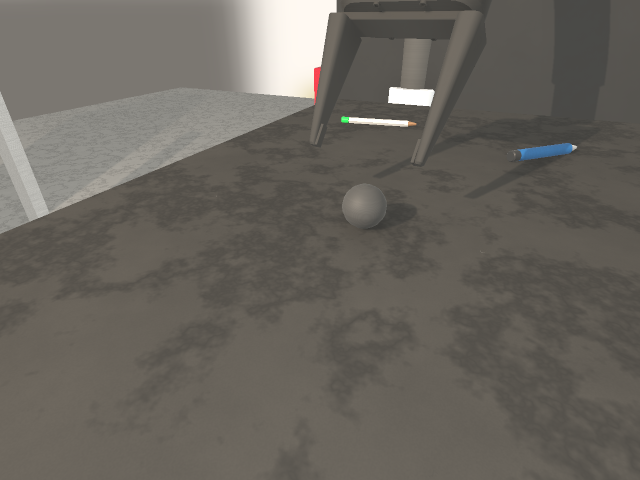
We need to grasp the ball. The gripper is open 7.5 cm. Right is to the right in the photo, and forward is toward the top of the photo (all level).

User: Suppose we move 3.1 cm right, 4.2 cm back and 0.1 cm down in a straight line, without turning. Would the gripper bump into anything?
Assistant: No.
